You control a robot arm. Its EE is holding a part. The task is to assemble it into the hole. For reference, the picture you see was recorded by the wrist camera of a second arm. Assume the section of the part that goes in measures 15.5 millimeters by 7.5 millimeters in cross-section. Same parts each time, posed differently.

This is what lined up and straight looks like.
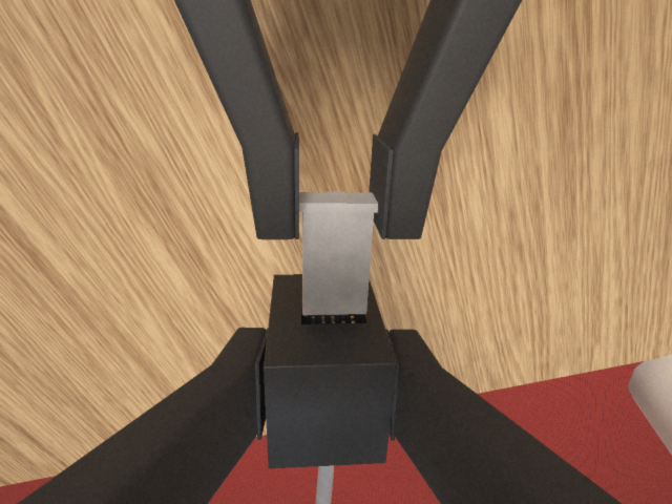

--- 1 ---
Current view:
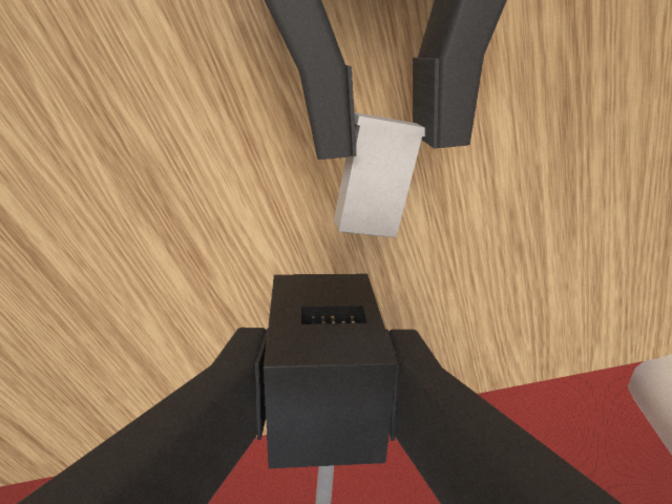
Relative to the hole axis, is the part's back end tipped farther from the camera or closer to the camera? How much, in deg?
Farther, 2 deg
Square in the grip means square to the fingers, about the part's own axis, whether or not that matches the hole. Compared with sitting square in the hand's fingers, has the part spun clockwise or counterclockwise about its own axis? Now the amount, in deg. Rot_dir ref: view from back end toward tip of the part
Counterclockwise, 6 deg
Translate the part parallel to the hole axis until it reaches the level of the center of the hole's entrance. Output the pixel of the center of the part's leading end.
(360,288)

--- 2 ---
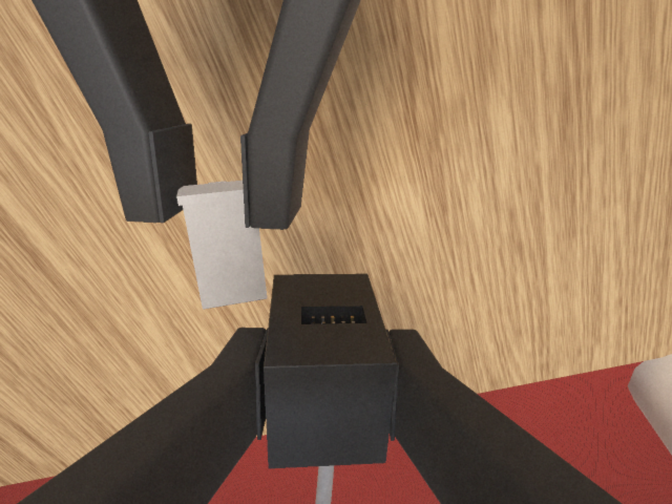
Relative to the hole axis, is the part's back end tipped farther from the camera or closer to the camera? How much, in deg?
0 deg
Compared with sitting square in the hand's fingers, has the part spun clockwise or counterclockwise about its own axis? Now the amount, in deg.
Counterclockwise, 20 deg
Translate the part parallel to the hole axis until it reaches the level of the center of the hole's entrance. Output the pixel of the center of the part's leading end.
(235,308)

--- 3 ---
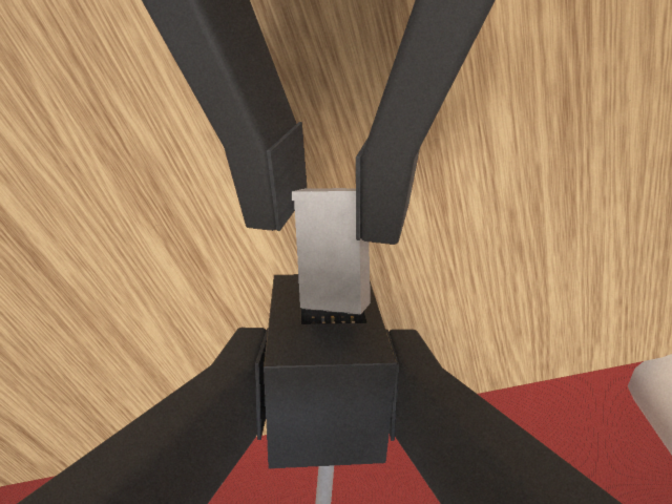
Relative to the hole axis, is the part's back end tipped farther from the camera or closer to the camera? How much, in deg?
Farther, 12 deg
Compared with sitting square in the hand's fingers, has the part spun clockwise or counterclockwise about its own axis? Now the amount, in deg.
Clockwise, 6 deg
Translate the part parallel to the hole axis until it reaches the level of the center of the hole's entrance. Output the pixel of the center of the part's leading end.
(335,318)

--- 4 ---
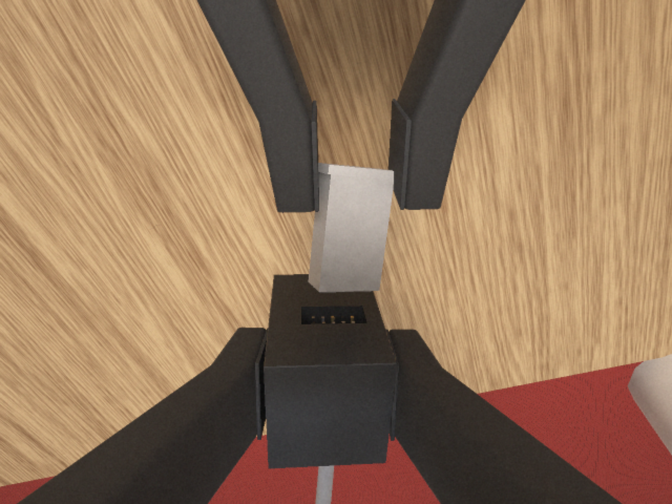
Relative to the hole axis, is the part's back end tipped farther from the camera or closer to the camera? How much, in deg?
Farther, 12 deg
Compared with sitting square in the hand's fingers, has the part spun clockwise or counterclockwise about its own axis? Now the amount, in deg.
Counterclockwise, 21 deg
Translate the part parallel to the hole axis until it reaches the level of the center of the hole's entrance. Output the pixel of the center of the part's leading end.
(342,318)

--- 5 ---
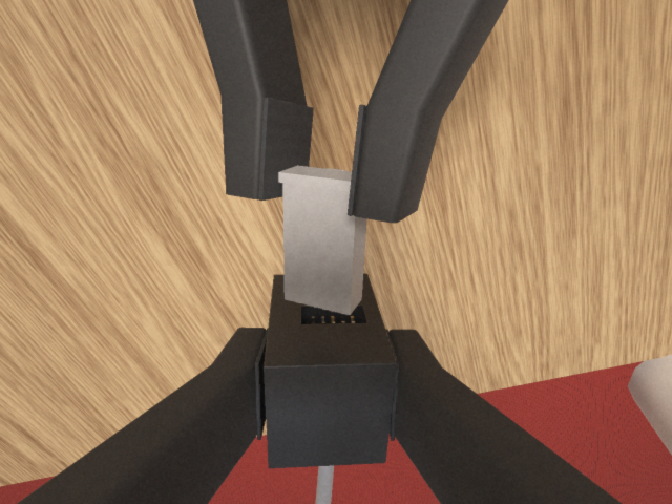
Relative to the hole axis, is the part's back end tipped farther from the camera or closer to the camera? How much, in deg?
Farther, 2 deg
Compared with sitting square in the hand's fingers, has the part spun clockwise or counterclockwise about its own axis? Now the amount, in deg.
0 deg
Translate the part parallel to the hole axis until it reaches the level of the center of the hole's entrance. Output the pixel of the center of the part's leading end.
(322,336)
